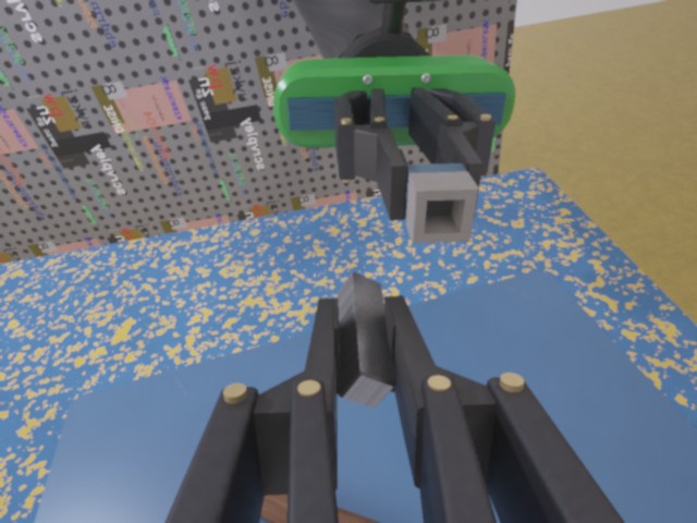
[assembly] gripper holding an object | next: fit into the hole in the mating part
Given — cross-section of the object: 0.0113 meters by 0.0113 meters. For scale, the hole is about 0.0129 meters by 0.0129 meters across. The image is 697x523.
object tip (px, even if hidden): x=358, y=287
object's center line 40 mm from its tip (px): x=366, y=376
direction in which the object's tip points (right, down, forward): [-0.03, -0.56, 0.83]
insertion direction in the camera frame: [-0.03, -0.56, 0.83]
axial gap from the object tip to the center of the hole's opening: 10.1 mm
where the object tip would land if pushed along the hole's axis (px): x=357, y=271
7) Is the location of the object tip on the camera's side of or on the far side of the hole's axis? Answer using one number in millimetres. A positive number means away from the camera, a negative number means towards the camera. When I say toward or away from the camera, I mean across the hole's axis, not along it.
13.3
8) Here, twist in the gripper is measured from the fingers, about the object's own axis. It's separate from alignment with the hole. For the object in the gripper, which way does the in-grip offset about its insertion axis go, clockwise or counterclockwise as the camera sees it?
clockwise
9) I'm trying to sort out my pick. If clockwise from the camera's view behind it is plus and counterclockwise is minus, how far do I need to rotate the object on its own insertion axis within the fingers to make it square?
-30.2°
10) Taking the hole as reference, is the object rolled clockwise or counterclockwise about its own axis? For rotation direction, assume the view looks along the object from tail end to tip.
clockwise
